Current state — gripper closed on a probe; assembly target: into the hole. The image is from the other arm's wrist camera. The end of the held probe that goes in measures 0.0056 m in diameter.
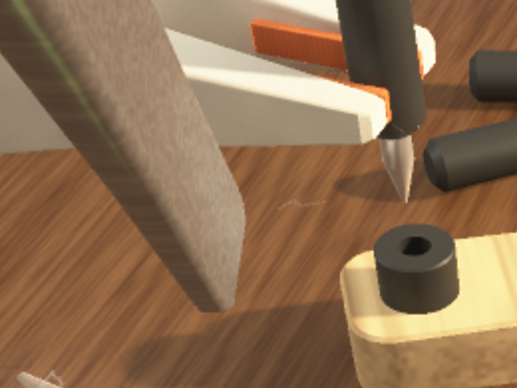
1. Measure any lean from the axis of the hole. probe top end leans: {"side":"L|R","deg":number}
{"side":"L","deg":1.7}

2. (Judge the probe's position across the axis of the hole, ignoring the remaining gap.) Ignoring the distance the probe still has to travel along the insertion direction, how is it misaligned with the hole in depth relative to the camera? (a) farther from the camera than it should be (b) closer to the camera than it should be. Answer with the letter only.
b

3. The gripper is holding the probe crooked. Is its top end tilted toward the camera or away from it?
away

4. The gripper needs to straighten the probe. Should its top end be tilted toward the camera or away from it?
toward

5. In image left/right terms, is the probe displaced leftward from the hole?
Yes

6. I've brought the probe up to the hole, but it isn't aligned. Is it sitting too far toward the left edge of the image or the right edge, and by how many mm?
The left edge, 1 mm
